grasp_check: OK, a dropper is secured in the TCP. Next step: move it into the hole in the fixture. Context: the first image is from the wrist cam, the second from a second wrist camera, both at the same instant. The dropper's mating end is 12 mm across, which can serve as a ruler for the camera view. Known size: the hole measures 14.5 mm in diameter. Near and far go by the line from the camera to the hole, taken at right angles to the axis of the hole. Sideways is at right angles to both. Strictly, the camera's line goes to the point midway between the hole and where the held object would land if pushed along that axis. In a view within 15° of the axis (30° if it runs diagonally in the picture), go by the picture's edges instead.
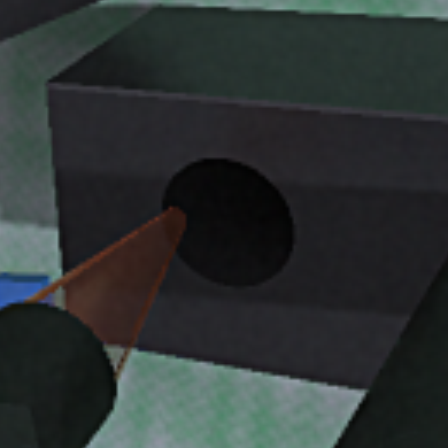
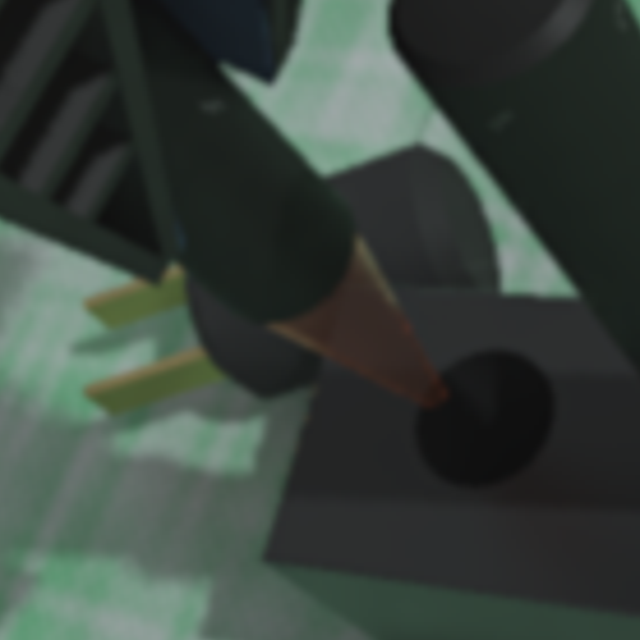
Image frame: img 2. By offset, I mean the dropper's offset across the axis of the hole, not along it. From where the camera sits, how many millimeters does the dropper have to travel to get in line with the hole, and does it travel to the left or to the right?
2.0 mm, to the right
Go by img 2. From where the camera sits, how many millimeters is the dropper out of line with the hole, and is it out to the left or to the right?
2.0 mm, to the left
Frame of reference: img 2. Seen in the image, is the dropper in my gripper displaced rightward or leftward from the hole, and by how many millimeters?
Leftward, 2.0 mm
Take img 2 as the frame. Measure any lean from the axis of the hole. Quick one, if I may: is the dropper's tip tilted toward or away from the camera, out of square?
Away
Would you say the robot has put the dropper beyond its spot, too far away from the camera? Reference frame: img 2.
Yes
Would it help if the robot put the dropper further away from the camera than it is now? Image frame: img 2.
No
